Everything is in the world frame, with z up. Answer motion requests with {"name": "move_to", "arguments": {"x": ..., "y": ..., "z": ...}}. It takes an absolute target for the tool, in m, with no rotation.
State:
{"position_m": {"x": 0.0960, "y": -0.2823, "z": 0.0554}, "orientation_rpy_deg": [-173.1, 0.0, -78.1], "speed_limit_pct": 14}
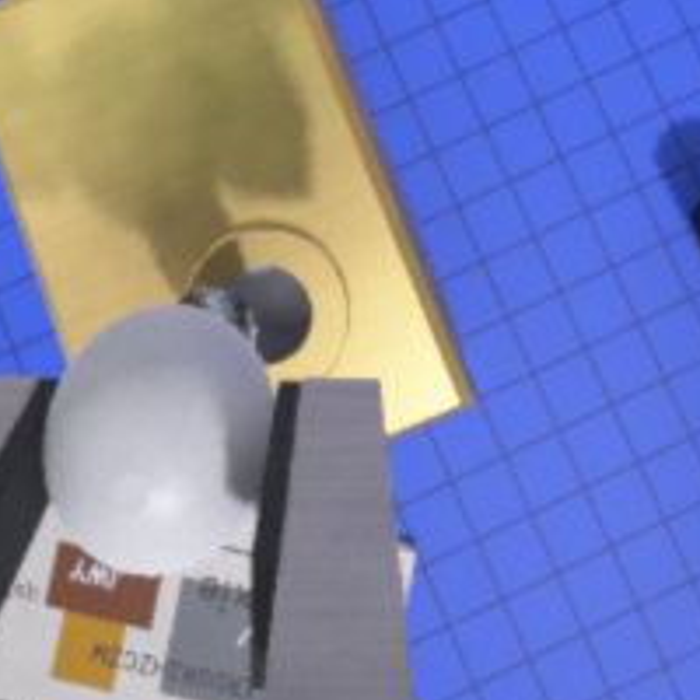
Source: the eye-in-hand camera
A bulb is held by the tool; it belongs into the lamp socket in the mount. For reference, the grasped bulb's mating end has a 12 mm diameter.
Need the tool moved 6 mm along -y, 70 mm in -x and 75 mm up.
{"name": "move_to", "arguments": {"x": 0.0260, "y": -0.2883, "z": 0.1304}}
